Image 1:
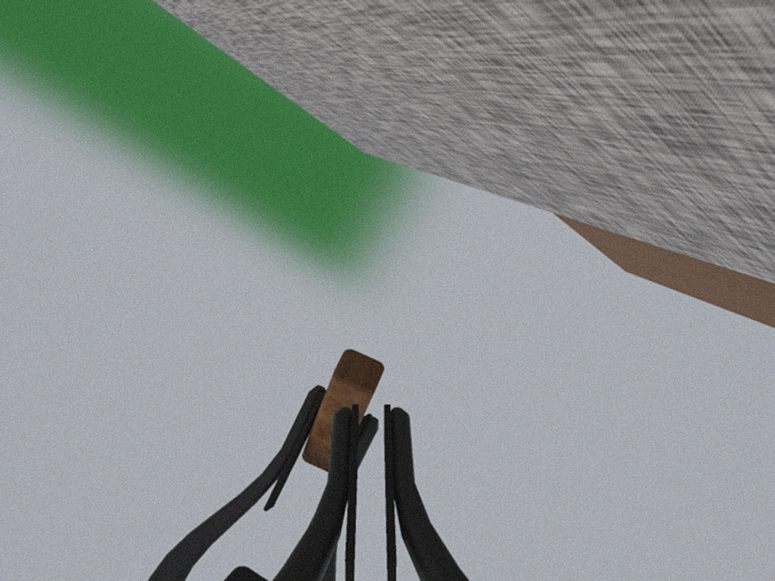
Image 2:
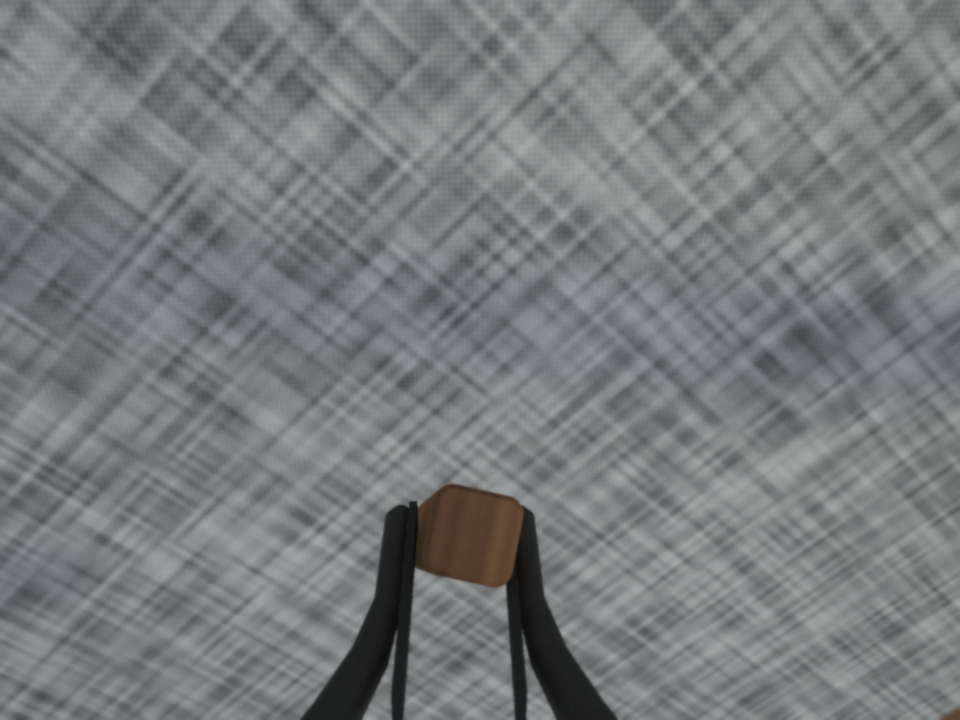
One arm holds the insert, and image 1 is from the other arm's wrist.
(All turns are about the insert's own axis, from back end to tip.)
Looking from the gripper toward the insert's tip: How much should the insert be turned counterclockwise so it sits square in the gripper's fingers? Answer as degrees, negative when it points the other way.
12
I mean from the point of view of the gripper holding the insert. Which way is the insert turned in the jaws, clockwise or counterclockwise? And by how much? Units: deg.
clockwise, 12°
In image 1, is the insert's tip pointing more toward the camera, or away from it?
toward
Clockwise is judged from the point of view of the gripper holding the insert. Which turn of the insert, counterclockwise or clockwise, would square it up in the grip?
counterclockwise
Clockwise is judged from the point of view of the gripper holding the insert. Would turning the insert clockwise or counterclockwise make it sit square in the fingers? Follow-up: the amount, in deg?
counterclockwise, 12°
